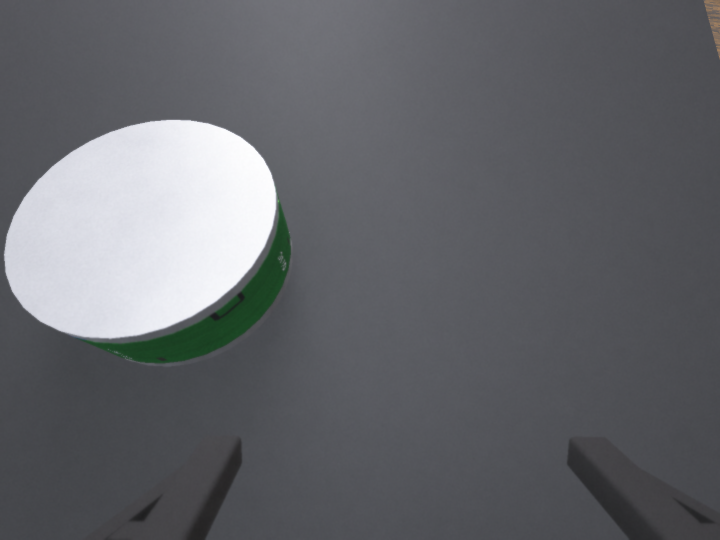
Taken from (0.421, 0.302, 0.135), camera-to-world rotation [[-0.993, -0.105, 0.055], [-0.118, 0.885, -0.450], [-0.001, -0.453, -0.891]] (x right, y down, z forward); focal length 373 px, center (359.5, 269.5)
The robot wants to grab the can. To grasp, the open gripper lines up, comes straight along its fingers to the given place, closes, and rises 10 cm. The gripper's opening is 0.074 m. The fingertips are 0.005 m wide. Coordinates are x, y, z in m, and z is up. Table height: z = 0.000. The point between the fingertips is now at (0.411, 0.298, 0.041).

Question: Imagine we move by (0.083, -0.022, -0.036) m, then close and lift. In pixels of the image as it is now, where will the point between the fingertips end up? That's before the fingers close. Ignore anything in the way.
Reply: (163, 351)

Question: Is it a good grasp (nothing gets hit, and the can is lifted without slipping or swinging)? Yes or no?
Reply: No

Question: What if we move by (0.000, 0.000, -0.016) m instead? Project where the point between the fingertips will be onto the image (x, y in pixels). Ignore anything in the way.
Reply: (398, 453)

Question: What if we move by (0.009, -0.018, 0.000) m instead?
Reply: (371, 367)

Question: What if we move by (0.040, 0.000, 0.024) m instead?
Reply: (188, 416)
